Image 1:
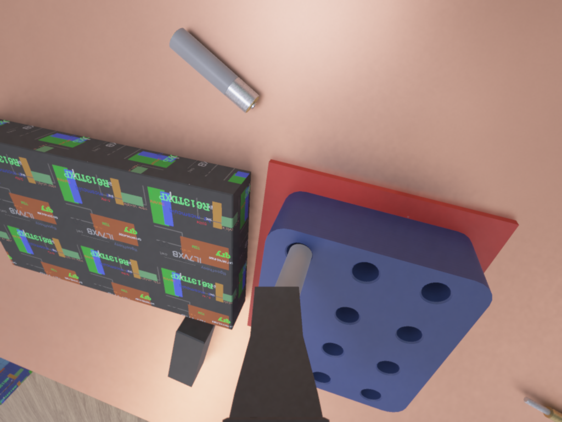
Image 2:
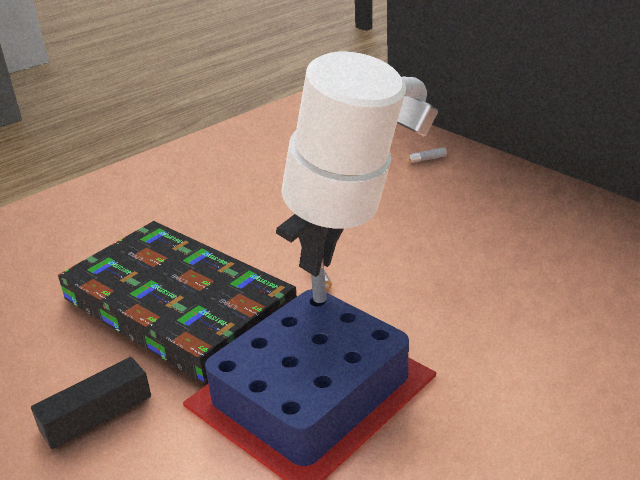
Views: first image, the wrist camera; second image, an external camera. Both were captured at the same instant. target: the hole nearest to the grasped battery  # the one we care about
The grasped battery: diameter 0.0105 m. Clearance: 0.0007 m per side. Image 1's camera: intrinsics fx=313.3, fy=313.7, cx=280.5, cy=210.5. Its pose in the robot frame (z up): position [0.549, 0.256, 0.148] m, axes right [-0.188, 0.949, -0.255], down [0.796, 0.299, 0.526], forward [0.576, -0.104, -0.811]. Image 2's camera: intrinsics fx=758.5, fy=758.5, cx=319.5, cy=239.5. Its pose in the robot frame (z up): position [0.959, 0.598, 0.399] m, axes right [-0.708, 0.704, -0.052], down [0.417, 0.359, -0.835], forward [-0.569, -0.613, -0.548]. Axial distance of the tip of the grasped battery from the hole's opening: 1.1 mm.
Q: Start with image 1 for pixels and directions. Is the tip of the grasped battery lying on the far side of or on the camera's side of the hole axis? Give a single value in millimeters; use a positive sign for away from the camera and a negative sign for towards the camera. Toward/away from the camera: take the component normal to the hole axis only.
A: -2
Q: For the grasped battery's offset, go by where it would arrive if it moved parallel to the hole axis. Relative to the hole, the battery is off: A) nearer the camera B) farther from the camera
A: A
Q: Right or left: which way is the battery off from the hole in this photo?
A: It's off to the right.
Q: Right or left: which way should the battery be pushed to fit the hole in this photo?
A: It should be pushed to the left.
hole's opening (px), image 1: [298, 253]
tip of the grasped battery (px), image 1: [300, 252]
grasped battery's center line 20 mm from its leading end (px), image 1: [289, 284]
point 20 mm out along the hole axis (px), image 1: [288, 284]
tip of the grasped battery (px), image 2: [320, 299]
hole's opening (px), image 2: [317, 301]
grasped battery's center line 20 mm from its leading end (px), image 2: [318, 278]
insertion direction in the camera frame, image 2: [0.05, 0.83, 0.55]
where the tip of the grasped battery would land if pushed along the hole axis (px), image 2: [320, 300]
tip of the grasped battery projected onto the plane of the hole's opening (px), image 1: [301, 251]
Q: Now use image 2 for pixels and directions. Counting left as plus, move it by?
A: 2 mm
